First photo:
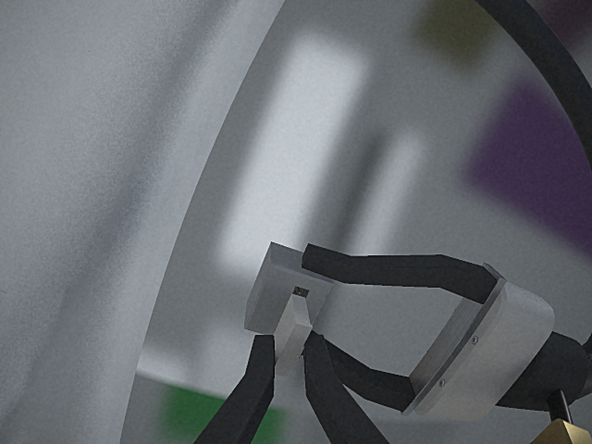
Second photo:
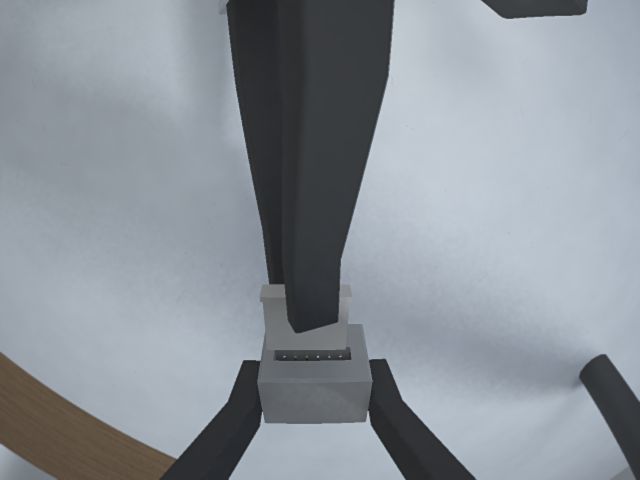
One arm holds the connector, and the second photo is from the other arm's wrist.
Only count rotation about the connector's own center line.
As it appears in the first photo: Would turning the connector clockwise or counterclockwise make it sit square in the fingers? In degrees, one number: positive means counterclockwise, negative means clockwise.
+21

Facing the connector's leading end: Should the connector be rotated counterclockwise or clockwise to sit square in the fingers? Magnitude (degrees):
clockwise, 21 degrees

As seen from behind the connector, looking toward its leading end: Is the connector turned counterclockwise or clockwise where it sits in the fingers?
clockwise

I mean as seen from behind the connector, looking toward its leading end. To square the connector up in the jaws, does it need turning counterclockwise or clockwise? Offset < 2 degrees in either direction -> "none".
counterclockwise
